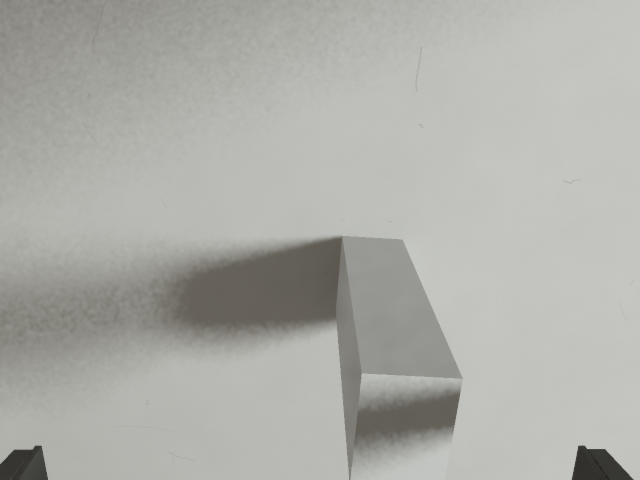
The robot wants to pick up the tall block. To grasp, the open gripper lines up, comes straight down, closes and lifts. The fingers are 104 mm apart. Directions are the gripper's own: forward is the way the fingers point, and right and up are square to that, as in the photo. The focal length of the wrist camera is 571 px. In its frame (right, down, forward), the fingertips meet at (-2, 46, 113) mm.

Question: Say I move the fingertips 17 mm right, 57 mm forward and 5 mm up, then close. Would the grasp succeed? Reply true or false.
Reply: true

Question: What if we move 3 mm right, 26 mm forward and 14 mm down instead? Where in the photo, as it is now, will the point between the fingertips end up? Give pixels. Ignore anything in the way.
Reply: (322, 440)

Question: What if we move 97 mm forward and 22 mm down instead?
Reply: (312, 330)

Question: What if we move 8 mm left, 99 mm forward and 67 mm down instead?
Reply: (291, 427)

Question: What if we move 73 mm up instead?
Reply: (313, 90)

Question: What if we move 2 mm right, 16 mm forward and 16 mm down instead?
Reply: (320, 476)

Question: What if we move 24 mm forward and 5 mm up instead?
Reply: (311, 381)

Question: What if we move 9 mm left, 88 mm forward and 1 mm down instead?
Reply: (285, 288)

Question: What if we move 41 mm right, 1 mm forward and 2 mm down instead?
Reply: (515, 475)
